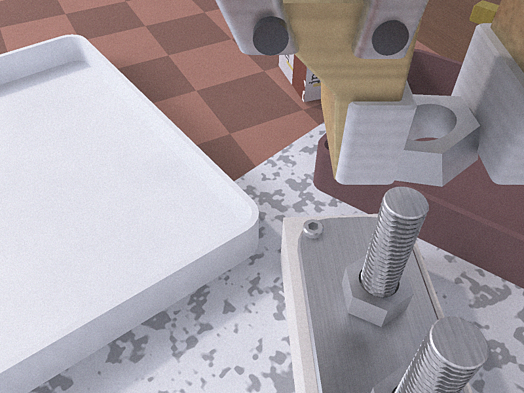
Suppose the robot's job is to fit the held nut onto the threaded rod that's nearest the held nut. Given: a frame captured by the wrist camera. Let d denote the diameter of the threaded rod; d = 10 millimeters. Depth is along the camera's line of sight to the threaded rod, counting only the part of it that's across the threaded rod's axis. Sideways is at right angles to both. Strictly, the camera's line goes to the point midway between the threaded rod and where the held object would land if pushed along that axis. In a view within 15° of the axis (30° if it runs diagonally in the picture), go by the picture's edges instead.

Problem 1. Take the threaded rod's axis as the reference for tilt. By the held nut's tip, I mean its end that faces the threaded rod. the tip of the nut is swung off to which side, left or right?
right

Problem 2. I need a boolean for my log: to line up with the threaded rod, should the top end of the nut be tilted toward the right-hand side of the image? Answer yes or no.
yes
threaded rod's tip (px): (406, 201)
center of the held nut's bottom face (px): (426, 155)
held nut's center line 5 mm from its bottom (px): (425, 136)
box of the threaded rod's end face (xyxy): [384, 185, 428, 217]
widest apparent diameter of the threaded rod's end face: 46 px
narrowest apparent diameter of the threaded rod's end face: 30 px
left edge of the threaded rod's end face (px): (384, 194)
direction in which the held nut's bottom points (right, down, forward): [0.28, 0.67, 0.69]
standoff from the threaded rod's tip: 13.3 mm
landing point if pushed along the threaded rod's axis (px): (410, 201)
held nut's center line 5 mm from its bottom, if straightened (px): (433, 135)
